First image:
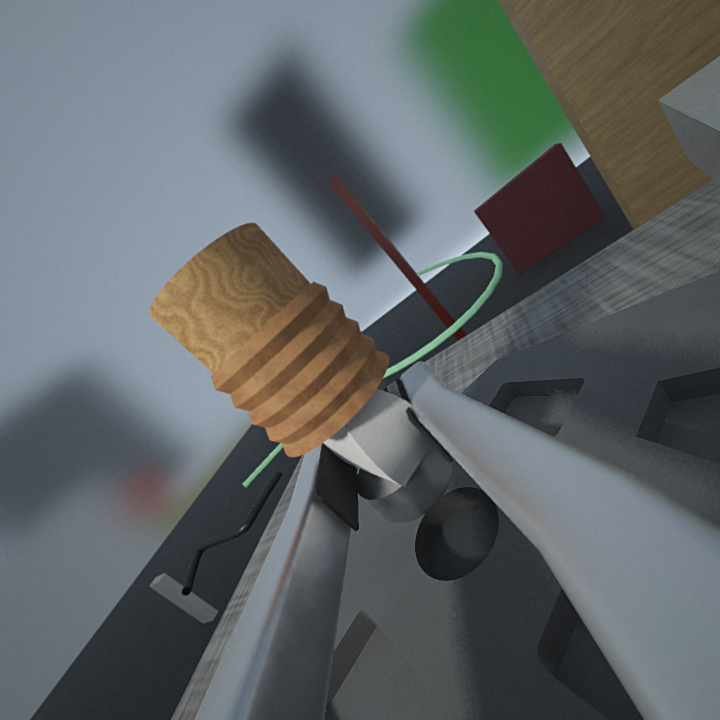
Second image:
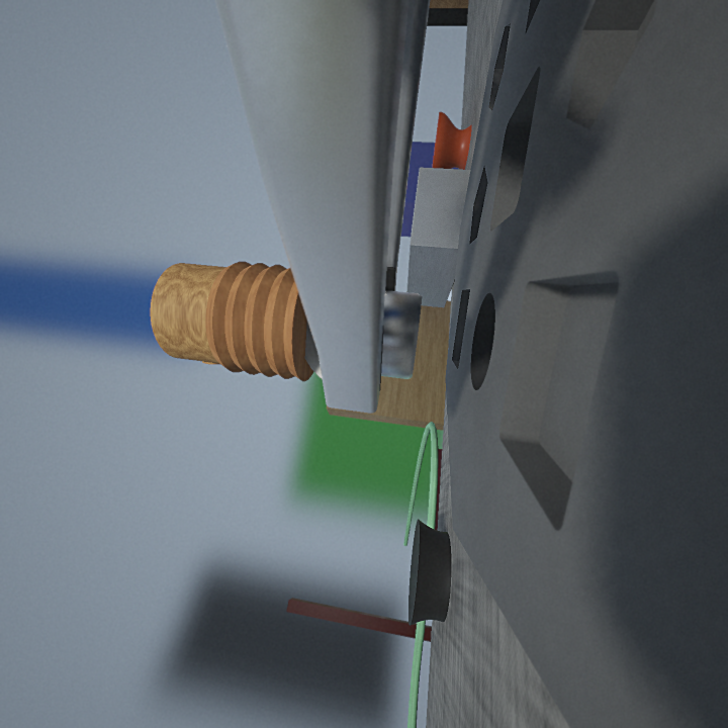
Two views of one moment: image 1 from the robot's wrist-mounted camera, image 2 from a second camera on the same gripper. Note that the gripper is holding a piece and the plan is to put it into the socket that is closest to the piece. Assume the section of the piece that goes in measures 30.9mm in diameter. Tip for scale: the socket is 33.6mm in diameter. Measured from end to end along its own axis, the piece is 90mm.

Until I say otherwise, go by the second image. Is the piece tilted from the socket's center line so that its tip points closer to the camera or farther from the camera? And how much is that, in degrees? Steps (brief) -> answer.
If it were straight, the piece would be seen about 89° from end-on
It's seen about 89° from end-on
Its tail end leans 89 - 89 = 0°
Answer: 0°
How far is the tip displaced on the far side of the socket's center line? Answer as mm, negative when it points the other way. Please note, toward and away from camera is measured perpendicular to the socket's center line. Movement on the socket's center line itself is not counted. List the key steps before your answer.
The second image: tip at [416, 337], socket at [481, 342]
The first image: tip at [415, 481], socket at [454, 529]
Let g be the gap along the axis, d the offset away from the second image's camera, and s the offset downward in the second image
s ≈ 0.7 mm
In the second image it looks 22.3 mm out along the axis: 0.98 g + 0.2 d = 22.3
In the first image it looks -2.3 mm across the axis (down is positive): -0.94 d + 0.34 s = -2.3
Solving: g = 22.2 mm, d = 2.7 mm
Answer: 2.7
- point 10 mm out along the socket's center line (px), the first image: [436, 511]
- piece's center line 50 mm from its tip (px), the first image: [311, 376]
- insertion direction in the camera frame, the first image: [0.66, 0.71, 0.24]
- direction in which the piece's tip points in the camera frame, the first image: [0.66, 0.71, 0.24]
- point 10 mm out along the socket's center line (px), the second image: [452, 339]
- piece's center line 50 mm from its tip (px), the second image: [283, 322]
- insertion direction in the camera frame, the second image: [0.99, 0.12, -0.12]
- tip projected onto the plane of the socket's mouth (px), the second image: [479, 344]
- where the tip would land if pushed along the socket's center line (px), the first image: [455, 521]
